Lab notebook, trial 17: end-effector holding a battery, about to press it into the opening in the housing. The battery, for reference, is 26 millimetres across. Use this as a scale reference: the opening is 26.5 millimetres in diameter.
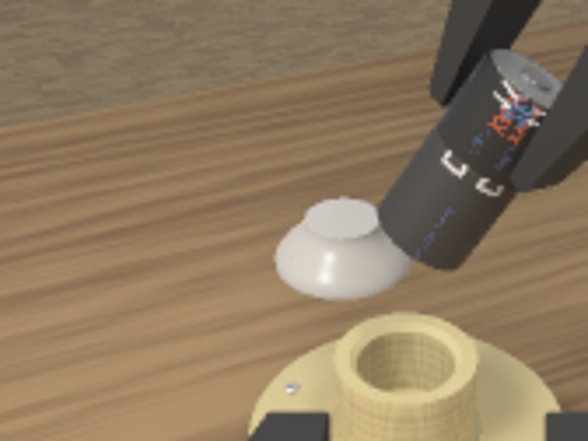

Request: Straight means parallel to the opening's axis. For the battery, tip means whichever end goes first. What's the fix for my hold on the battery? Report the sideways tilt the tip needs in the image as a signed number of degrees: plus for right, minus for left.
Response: 31°
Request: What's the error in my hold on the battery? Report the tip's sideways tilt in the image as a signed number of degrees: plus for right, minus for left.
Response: -31°
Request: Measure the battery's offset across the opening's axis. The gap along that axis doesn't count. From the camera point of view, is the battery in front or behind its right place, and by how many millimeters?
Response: Behind, 4 mm
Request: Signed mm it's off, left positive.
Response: -3 mm
